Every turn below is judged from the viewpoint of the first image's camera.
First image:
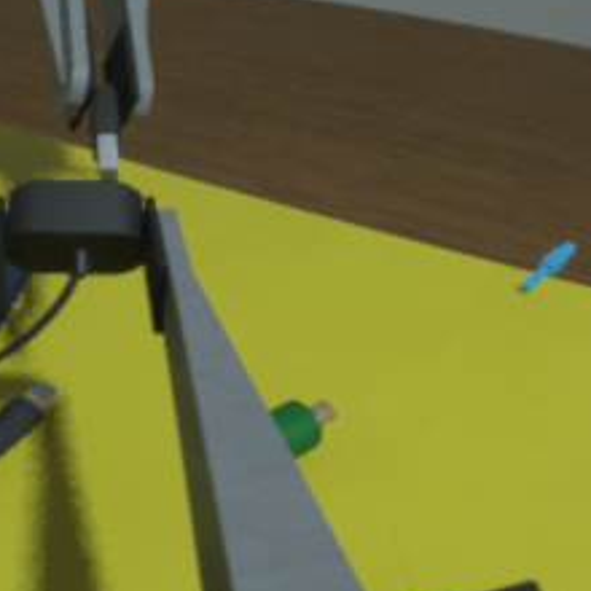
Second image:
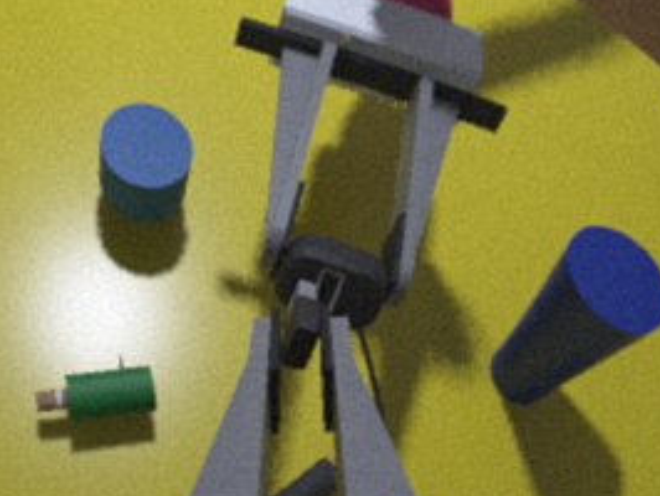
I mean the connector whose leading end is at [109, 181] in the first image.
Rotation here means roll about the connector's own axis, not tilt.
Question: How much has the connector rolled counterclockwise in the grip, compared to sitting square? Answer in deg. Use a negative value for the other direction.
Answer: 20
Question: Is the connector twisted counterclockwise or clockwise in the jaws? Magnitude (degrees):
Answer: Counterclockwise, 20°
